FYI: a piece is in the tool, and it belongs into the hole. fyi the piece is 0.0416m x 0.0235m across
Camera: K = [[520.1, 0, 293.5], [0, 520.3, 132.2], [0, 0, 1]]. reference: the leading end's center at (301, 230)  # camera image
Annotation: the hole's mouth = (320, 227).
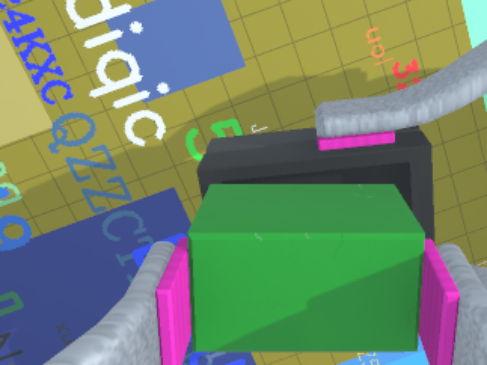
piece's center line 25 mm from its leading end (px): (305, 284)
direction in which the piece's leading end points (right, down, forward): [-0.01, -0.22, 0.98]
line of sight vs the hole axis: 29.0°
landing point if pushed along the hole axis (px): (301, 225)
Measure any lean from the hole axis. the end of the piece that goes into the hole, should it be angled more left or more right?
right
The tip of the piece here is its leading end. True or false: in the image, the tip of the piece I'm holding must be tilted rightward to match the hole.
True
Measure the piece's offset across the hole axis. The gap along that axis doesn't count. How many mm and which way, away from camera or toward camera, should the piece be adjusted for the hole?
0.6 mm away from the camera.
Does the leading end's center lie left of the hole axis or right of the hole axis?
left
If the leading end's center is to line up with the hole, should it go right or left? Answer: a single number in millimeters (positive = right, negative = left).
4.4
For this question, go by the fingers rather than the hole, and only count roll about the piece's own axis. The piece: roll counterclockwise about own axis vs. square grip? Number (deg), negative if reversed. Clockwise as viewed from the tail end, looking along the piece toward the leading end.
0.0
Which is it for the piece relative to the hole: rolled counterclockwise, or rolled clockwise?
clockwise
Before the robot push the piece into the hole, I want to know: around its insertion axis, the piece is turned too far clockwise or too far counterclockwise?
Too far clockwise
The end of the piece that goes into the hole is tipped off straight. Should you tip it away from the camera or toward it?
toward
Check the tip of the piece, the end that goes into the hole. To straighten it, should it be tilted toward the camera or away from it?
Toward the camera
